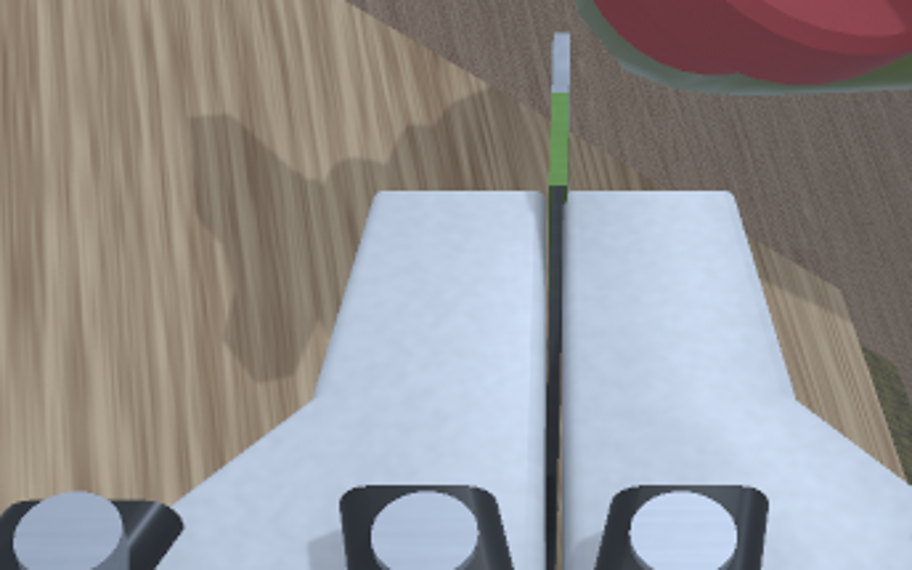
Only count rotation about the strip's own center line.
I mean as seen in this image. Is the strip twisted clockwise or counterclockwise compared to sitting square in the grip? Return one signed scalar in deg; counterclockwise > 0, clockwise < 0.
0.0
